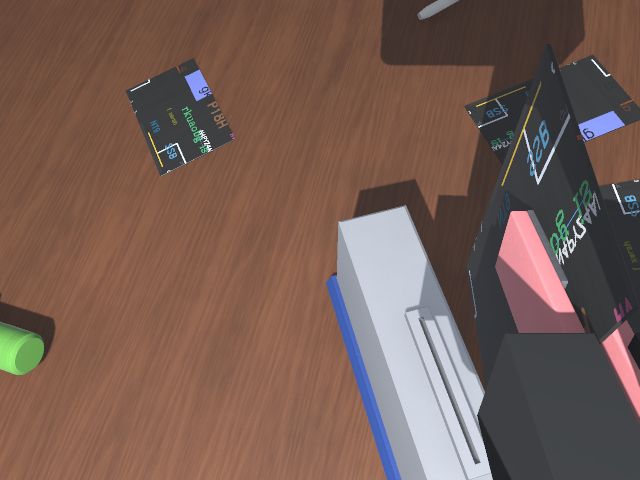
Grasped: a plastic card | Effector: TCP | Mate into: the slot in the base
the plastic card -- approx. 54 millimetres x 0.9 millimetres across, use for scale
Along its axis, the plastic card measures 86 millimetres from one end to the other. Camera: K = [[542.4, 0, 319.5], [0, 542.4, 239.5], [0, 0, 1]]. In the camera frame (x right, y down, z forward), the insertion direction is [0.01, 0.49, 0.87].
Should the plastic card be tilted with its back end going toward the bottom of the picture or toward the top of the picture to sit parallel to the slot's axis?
down
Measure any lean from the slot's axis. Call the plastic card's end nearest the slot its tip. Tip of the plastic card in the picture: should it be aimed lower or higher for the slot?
higher
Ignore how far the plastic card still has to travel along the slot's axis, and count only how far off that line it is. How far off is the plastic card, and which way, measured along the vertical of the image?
0.8 mm toward the top
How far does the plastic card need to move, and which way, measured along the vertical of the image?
0.8 mm toward the bottom
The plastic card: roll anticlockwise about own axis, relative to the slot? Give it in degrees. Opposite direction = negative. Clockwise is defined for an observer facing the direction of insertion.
-15.5
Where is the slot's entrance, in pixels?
[447, 385]
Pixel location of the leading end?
[480, 345]
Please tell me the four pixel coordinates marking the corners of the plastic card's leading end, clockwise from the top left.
[466, 269], [469, 269], [496, 435], [493, 435]
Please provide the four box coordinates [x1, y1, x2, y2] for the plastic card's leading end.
[466, 269, 496, 435]
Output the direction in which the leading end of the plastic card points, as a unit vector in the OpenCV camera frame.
[0.05, 0.52, 0.85]
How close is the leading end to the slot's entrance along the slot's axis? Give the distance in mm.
44.1 mm
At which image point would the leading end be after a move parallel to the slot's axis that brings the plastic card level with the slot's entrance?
[451, 383]
